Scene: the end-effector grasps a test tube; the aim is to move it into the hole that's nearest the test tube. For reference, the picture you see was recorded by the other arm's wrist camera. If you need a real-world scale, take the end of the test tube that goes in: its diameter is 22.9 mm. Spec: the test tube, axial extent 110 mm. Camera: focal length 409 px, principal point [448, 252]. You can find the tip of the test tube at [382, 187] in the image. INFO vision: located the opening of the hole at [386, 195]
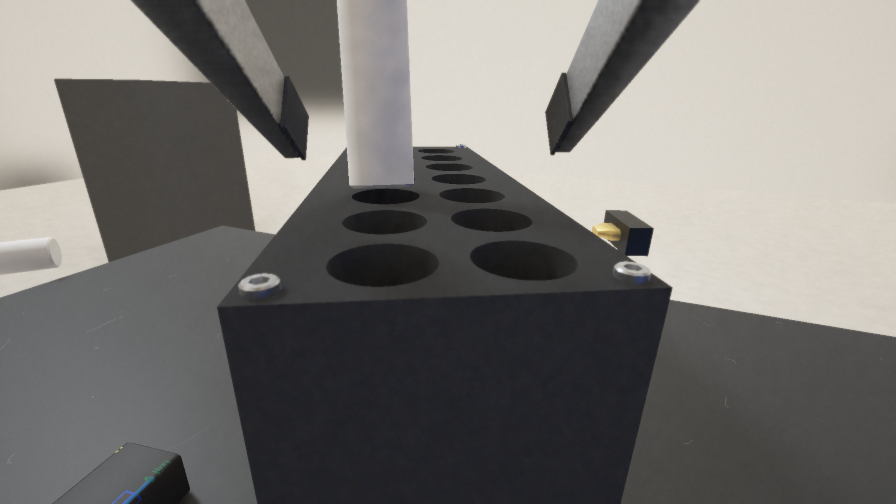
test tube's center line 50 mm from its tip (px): [374, 36]
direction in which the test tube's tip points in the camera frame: [0.03, 0.98, 0.18]
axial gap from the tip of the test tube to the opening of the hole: 0.0026 m
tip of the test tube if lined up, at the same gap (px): [385, 188]
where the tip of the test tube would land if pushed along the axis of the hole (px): [382, 194]
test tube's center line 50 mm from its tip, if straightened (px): [376, 29]
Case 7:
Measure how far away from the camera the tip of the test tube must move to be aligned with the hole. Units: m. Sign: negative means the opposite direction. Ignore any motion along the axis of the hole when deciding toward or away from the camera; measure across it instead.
-0.0022
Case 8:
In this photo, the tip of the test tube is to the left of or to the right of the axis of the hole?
left
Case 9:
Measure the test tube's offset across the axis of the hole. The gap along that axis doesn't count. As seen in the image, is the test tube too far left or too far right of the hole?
Too far left
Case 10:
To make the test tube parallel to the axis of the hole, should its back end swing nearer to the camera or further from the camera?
nearer
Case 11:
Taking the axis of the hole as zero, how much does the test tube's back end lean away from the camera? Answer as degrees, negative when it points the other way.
+10.9
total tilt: 10.9°
